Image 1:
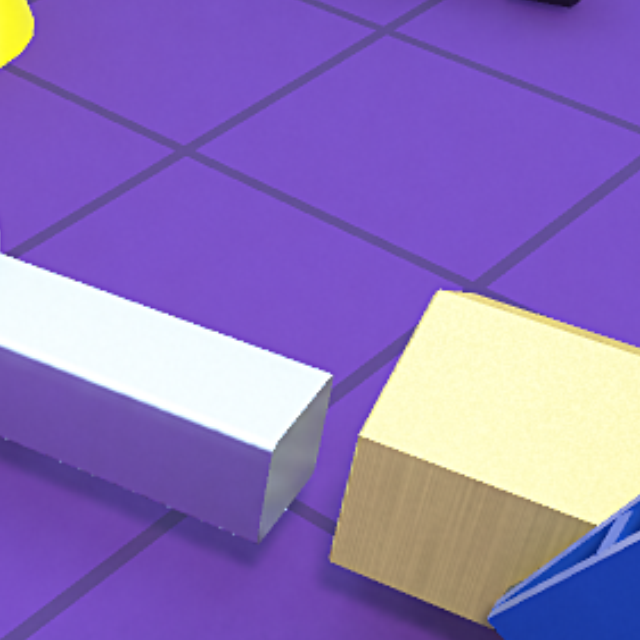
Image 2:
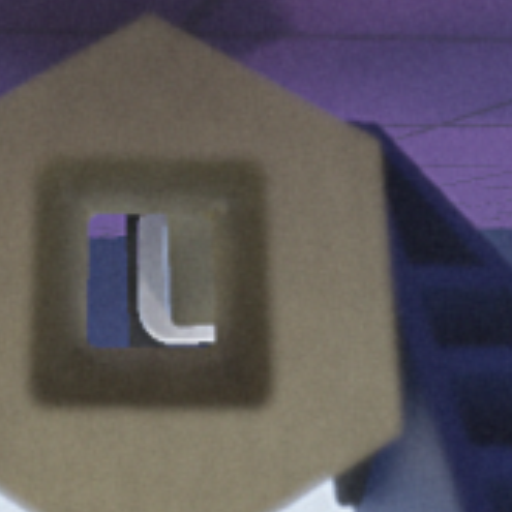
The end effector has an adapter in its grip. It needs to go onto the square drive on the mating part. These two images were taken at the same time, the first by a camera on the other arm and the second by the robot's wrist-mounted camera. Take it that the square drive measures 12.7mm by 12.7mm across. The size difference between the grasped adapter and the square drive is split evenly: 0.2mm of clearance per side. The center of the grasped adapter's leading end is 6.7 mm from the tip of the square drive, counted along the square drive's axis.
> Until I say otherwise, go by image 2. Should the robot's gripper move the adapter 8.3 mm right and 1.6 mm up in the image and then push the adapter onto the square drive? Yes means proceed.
Yes. It's already straight, so go ahead.
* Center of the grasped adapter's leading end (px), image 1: [399, 425]
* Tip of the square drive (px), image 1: [294, 460]
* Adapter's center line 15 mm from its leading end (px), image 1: [552, 482]
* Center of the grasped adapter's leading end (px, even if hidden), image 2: [150, 279]
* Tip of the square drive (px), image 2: [225, 264]
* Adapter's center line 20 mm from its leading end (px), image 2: [150, 279]
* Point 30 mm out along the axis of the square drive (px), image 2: [253, 258]
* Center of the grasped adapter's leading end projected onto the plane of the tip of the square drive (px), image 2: [150, 279]
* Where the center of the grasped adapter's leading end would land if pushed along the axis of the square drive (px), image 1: [335, 401]
